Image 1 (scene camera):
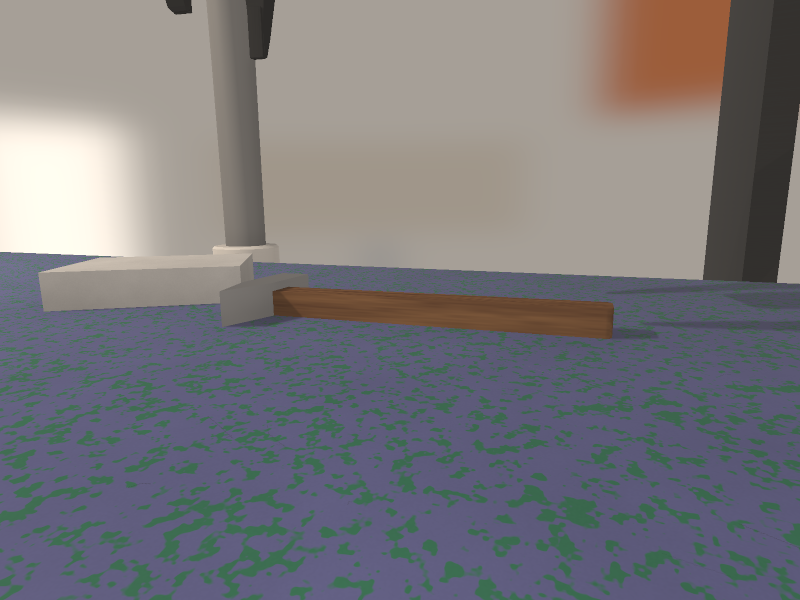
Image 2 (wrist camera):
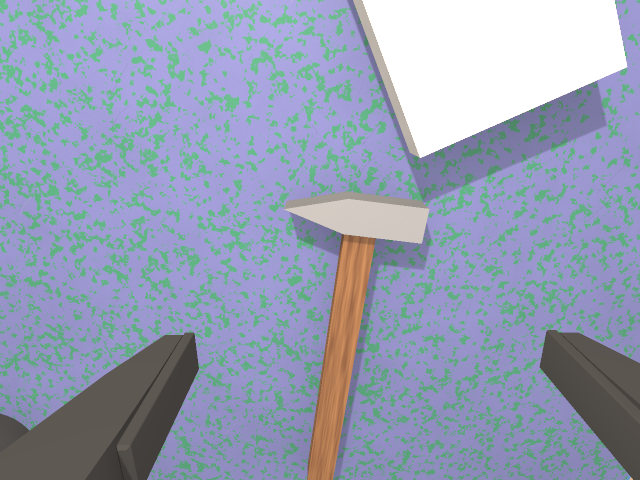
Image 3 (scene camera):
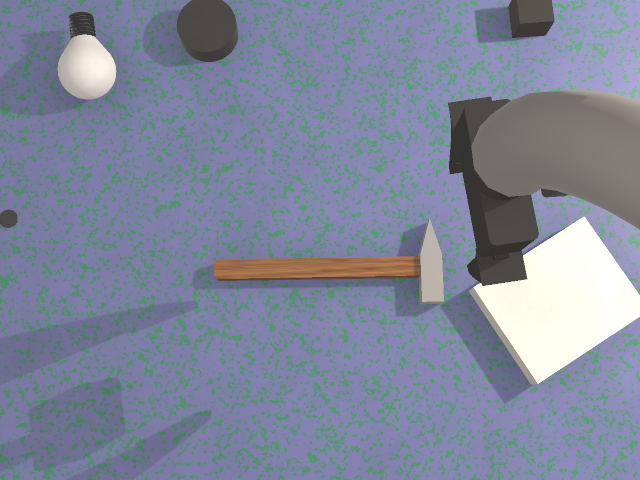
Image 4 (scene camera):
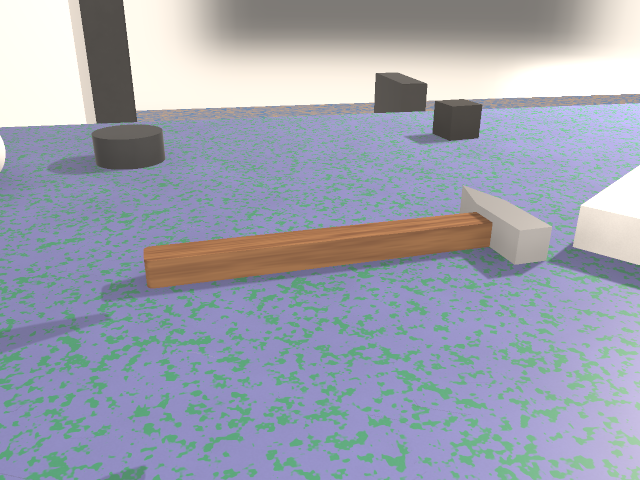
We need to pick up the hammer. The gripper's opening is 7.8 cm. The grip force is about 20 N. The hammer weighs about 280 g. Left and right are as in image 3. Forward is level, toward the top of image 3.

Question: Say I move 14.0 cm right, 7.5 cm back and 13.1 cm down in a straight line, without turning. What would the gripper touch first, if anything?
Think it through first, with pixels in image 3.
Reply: Path of the gripper's tip: (464, 218) to (589, 323)
Height above the table: 16.9 cm to 3.9 cm
Nothing is in the way.
Answer: Nothing
